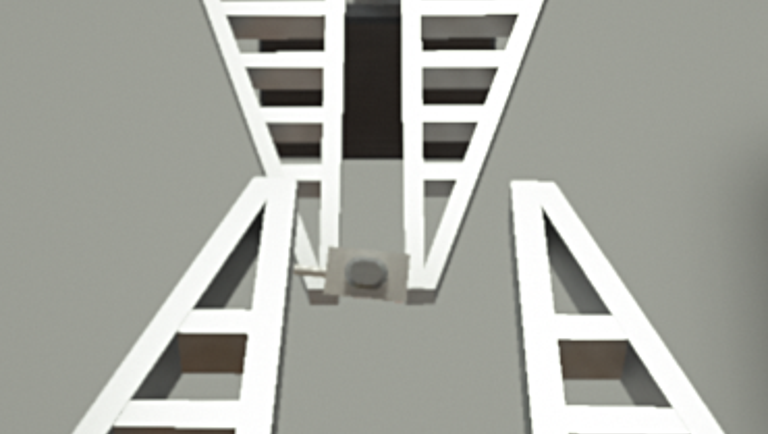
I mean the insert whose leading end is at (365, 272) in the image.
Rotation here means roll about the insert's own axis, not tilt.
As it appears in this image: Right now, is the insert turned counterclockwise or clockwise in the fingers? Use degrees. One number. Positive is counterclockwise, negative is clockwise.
-6

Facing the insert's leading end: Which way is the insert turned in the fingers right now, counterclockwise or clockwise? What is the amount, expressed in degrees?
clockwise, 6 deg
